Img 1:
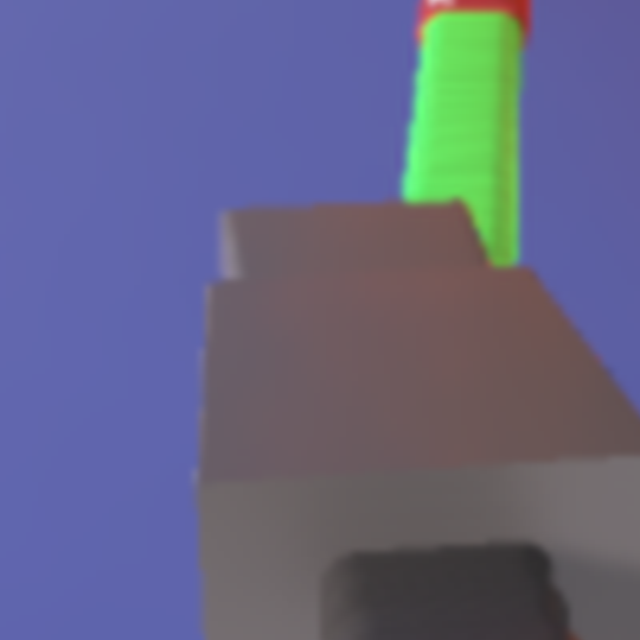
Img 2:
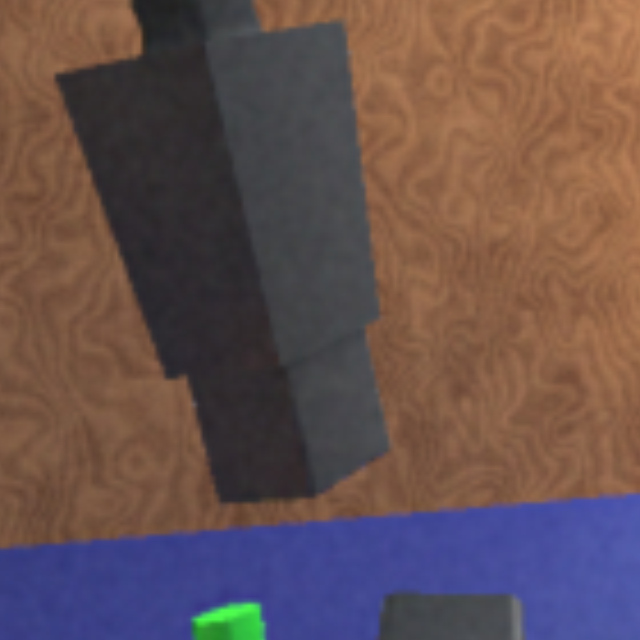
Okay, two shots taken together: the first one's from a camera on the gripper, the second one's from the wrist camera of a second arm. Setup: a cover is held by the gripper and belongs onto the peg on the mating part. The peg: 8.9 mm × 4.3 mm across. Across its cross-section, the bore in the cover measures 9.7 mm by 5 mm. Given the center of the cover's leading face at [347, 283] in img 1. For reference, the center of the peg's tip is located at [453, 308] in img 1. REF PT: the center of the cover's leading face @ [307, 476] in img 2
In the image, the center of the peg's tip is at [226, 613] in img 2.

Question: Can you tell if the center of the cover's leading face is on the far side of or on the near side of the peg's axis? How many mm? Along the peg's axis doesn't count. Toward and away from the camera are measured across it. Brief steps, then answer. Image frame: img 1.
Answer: Img 1: leading end at [347, 283], peg at [453, 308]
Img 2: leading end at [307, 476], peg at [226, 613]
Let g be the gap along the axis, d the offset away from img 1's camera, and s the offset to the right in img 1
s ≈ -7.5 mm
In img 1 it looks -1.1 mm out along the axis: 0.39 g + 0.92 d + 0.05 s = -1.1
In img 2 it looks 12.9 mm out along the axis: 0.98 g + 0.12 d - 0.13 s = 12.9
Solving: g = 12.9 mm, d = -6.3 mm
Final answer: Near side, 6.3 mm

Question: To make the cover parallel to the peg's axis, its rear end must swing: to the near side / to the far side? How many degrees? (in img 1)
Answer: Near side, 1°

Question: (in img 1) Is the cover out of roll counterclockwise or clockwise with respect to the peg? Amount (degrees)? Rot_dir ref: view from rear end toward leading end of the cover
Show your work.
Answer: Across its leading end, its midline runs from [222, 289] to [469, 276]
Matched to the peg, that would run from [223, 293] to [469, 273]
So it's rolled about 2° clockwise
Final answer: Clockwise, 2°

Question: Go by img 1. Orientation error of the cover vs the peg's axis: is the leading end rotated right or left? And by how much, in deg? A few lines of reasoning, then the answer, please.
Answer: Leading end at [347, 283]
30 mm back along its center line: [407, 496]
If it were straight, that would be at [313, 483]
The difference has a component of 94.2 px right
At about 17.72 px/mm, that's 94.2 / 17.72 = 5.3 mm
Its rear end leans asin(5.3 / 30) = 10° that way, so its leading end points left
Final answer: Left, 10°
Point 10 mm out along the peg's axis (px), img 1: [449, 364]
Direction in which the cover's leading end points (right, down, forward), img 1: [-0.19, -0.50, 0.84]
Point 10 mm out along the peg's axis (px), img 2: [214, 516]
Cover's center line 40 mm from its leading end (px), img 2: [211, 70]
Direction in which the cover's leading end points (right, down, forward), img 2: [0.19, 0.93, 0.32]
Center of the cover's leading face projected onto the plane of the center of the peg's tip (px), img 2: [320, 600]
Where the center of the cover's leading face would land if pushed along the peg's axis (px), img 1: [358, 214]

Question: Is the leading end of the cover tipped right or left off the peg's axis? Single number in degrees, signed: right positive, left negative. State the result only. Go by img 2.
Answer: +7

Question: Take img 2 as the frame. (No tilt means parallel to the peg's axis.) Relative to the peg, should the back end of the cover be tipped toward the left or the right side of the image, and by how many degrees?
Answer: Toward the right side, 7 degrees
